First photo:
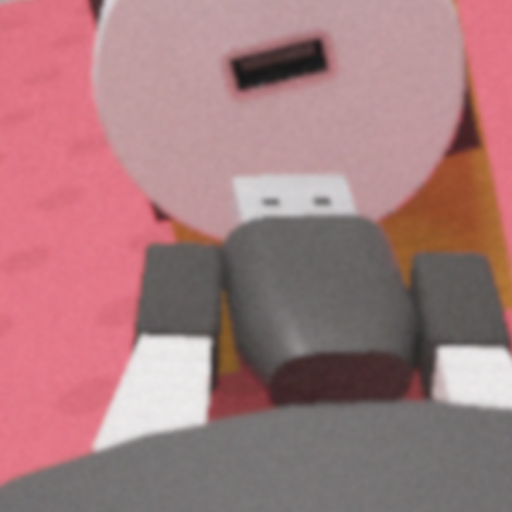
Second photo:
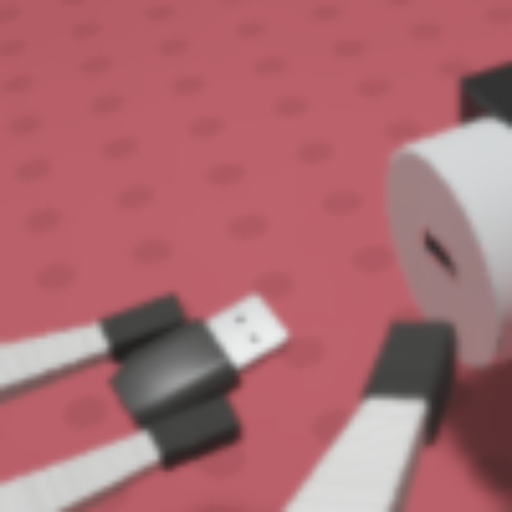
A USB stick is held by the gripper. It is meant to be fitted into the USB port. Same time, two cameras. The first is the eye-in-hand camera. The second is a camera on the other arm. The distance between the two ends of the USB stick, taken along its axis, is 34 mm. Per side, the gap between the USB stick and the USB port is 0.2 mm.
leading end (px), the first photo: (287,193)
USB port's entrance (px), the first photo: (279,65)
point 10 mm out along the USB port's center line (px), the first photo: (281,92)
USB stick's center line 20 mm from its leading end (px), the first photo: (316,297)
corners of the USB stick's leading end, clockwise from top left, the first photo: (232,175), (344,174), (341,210), (230,212)
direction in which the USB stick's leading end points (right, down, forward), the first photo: [-0.05, -0.44, 0.90]
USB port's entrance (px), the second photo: (439,253)
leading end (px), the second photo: (273,320)
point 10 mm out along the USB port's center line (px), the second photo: (396,269)
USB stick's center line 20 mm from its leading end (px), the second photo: (186,371)
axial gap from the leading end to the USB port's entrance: 37.5 mm
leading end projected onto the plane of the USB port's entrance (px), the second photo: (439,256)
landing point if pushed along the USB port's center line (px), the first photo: (280,72)

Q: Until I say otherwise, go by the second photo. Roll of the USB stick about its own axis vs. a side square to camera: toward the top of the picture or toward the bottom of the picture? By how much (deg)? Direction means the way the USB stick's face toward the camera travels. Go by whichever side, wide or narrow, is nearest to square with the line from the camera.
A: Hard to tell from this view: somewhere between 44 degrees up and 4 degrees up. I'd look again from closer, or from another side.

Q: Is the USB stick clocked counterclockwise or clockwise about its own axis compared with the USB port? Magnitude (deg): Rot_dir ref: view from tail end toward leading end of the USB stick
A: 17 degrees clockwise

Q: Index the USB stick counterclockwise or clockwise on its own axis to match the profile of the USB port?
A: counterclockwise

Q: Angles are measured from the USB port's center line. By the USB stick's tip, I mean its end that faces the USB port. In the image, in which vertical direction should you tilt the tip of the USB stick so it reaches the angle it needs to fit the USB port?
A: Down

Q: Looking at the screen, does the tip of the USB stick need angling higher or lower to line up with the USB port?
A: Lower

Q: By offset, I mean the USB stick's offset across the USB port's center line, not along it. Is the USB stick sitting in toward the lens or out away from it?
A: out

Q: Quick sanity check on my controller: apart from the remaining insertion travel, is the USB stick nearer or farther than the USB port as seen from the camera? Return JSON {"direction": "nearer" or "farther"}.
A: {"direction": "farther"}

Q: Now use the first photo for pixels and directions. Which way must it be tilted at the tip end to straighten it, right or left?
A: right

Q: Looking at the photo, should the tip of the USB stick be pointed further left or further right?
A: It should be pointed further right.
